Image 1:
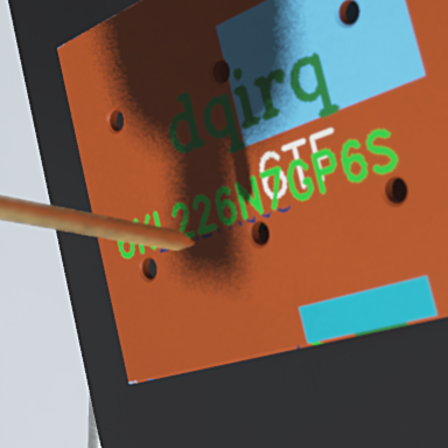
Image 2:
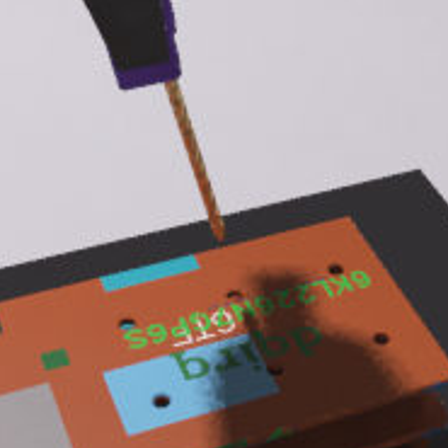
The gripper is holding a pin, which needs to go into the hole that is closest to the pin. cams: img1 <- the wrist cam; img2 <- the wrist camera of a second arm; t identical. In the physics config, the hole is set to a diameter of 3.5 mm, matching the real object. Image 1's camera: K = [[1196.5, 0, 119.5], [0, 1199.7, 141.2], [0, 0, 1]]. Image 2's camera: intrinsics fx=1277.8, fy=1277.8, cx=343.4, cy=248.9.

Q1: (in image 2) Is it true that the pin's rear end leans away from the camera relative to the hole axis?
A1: no
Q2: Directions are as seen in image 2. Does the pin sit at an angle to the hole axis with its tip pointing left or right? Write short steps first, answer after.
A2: Tip at (222, 241)
30 mm back along its center line: (192, 149)
If it were straight, that would be at (218, 126)
The difference has a component of 26.6 px left
At about 5.08 px/mm, that's 26.6 / 5.08 = 5.2 mm
Its rear end leans asin(5.2 / 30) = 10° that way, so its tip points right
=> right
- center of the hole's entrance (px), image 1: (258, 233)
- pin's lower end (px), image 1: (193, 243)
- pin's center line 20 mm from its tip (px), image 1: (102, 226)
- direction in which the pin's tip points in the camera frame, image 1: [0.60, 0.17, 0.78]
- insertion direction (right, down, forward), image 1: [0.74, -0.03, 0.67]
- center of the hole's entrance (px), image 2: (234, 295)
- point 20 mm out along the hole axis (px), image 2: (232, 225)
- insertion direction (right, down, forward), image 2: [-0.03, 0.77, 0.64]
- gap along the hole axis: 15.7 mm
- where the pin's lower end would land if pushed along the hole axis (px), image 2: (224, 296)
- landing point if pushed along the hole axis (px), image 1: (269, 233)
